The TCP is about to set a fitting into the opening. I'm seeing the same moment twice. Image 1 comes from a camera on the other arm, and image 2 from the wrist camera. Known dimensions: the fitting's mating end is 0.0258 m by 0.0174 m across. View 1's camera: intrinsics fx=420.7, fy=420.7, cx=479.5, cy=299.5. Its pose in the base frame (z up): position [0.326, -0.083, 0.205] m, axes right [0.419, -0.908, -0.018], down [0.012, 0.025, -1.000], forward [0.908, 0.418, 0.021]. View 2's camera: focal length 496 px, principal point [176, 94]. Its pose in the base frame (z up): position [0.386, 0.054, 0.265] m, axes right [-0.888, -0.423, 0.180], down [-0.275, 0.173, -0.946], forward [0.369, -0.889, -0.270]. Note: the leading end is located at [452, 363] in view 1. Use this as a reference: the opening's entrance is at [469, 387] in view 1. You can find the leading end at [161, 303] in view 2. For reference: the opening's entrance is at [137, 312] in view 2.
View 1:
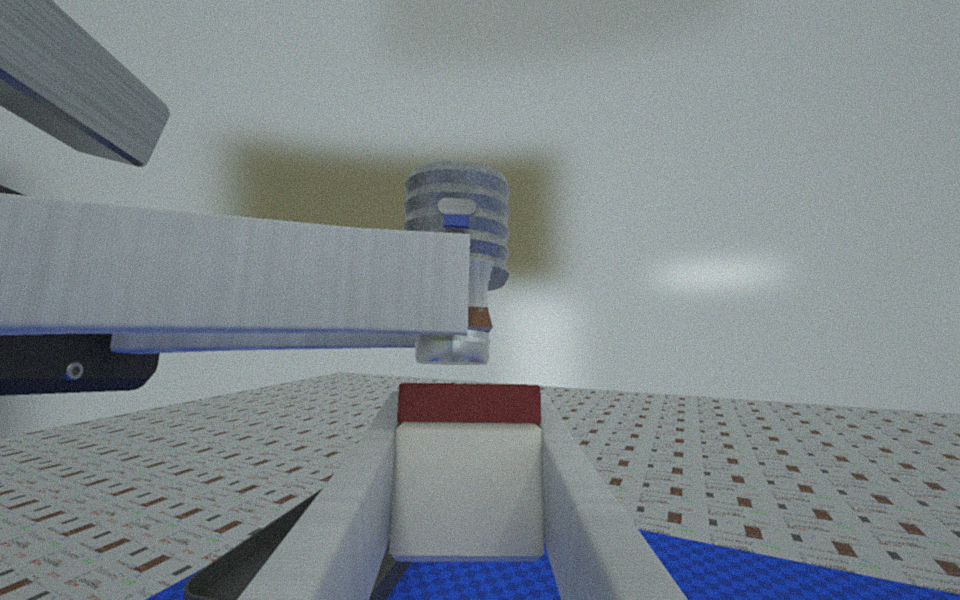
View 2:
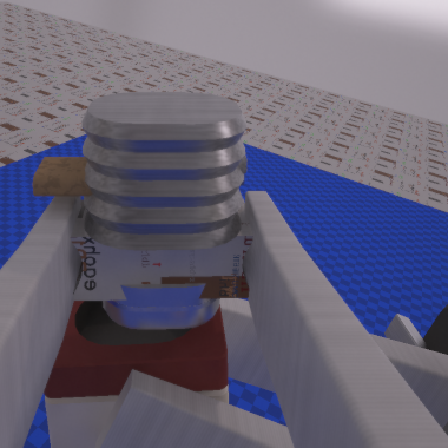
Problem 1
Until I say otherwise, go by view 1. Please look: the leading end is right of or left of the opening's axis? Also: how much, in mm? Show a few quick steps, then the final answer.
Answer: Leading end at [452, 363], opening at [469, 387]
Gap along the axis ≈ 5.3 mm
Pushed straight in, it lands at [451, 385]
Its miss has a component of 18.0 px left
Scale that way ≈ 4.07 px/mm
Offset = 18.0 / 4.07 = 4.4 mm
So: Left, 4.4 mm

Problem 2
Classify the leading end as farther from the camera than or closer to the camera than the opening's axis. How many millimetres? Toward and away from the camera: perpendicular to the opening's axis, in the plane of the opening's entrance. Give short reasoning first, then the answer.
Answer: View 1: leading end at [452, 363], opening at [469, 387]
View 2: leading end at [161, 303], opening at [137, 312]
Let g be the gap along the axis, d the offset away from view 1's camera, and s the offset to the right in view 1
s ≈ -4.4 mm
In view 1 it looks 5.5 mm out along the axis: 1.0 g - 0.04 d = 5.5
In view 2 it looks 5.4 mm across the axis (right is positive): -1.0 d + 0.09 s = 5.4
Solving: g = 5.3 mm, d = -5.8 mm
So: Closer, 5.8 mm

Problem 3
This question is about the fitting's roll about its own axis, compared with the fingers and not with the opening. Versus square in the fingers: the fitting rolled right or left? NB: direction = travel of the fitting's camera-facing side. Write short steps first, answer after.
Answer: Across its leading end, its midline runs from [417, 362] to [486, 364]
Square in the fingers, that would run from [418, 362] to [486, 364]
So it's rolled about 2° right
So: Right

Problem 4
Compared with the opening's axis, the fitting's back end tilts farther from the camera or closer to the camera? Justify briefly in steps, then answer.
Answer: Leading end at [452, 363]
30 mm back along its center line: [455, 244]
If it were straight, that would be at [455, 247]
The difference has a component of 2.7 px closer to the camera
At about 1.43 px/mm, that's 2.7 / 1.43 = 1.9 mm
Its back end leans asin(1.9 / 30) = 4° that way, so its leading end points farther from the camera
So: Closer

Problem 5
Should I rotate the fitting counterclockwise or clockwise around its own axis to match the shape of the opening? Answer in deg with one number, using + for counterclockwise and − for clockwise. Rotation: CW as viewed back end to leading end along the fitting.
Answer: -2

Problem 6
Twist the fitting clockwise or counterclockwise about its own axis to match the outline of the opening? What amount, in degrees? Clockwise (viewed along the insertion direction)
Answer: Clockwise, 2°
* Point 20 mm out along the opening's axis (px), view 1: [470, 310]
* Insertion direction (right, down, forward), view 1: [-0.01, 0.97, -0.24]
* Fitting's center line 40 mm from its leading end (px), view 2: [164, 129]
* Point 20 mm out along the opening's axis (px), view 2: [131, 234]
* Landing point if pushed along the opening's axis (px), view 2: [162, 323]
